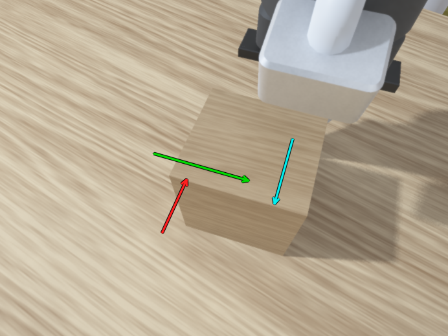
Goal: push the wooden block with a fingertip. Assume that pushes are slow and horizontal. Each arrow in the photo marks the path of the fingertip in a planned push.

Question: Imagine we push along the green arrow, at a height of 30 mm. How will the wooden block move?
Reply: It slides along with almost no turn.

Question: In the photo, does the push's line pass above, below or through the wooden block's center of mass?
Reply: Through it

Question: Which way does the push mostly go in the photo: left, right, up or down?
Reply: right

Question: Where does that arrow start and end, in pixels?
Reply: From (154, 153) to (248, 180)
